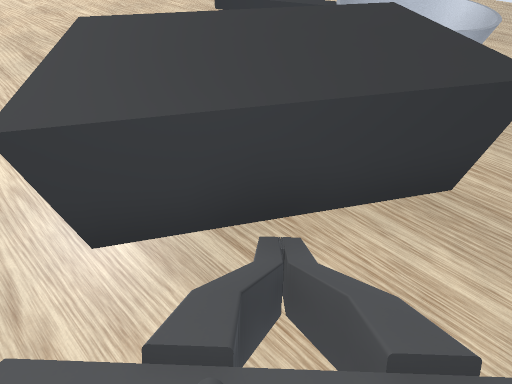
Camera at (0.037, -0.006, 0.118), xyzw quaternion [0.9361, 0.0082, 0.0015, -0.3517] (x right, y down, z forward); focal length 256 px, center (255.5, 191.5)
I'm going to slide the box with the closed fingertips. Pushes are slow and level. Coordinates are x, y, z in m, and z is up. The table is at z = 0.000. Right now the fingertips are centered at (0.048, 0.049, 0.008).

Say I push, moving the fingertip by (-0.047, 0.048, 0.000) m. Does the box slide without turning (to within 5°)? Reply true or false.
false
